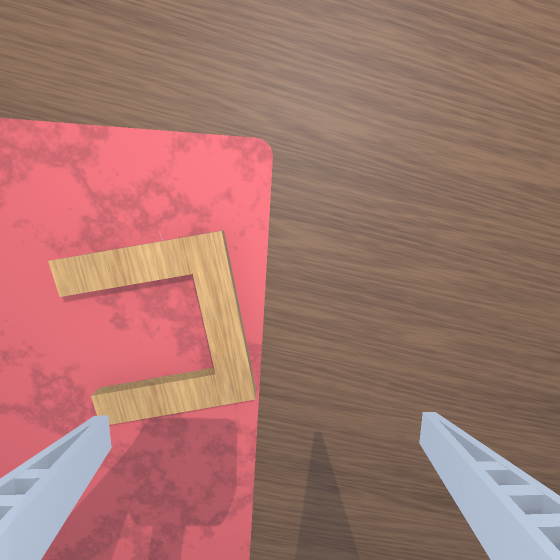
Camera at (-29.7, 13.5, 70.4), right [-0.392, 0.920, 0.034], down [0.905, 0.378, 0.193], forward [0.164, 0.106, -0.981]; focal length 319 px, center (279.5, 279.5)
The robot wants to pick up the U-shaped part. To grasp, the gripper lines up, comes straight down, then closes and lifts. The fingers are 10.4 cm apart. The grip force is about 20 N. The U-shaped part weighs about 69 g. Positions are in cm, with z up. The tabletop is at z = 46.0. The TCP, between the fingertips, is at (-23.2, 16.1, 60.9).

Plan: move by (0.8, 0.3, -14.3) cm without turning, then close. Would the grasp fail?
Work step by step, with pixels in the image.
Open fingertips: (201, 320) and (334, 320)
Their height above the table: 0.6 cm
Way in: clear.
The fingers overlap it by 0.7 cm from their tips.
Width at the pads: 2.6 cm
Once gripped, the pads press on it head-on.
Weight: about 69 g
Center of mass: (175, 328), 3.8 cm horizontally from the middle of where it's gripped
The pads can hold that.
Answer: No

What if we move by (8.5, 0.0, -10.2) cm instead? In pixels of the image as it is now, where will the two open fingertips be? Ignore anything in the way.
(145, 435) and (296, 433)

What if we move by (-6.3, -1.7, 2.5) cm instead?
(64, 239) and (536, 243)

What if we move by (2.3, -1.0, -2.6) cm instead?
(100, 427) and (346, 424)

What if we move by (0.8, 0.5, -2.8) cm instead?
(148, 407) and (392, 405)

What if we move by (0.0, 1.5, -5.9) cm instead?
(195, 365) and (393, 364)

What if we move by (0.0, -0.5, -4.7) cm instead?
(148, 362) and (365, 361)

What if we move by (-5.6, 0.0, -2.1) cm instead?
(185, 265) and (464, 267)
